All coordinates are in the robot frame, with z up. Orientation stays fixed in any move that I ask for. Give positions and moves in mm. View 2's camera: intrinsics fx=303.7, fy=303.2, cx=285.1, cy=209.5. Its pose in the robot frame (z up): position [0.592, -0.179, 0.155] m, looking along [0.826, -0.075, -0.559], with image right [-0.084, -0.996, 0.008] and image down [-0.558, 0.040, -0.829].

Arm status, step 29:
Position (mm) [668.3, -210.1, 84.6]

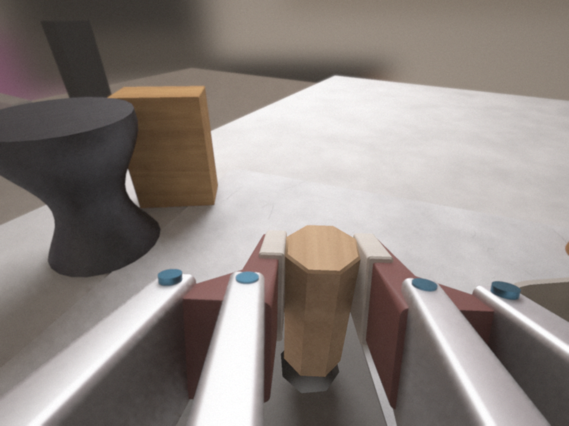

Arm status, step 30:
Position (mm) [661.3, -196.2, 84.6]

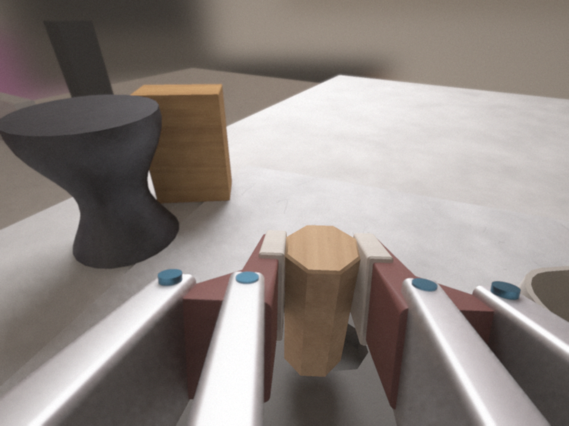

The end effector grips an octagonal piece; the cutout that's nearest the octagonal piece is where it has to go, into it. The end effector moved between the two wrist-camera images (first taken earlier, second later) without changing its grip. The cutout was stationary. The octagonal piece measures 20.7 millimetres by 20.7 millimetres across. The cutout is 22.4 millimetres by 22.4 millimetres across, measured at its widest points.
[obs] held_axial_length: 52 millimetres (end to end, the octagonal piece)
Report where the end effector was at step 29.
[668.3, -210.1, 84.6]

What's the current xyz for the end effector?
[661.3, -196.2, 84.6]
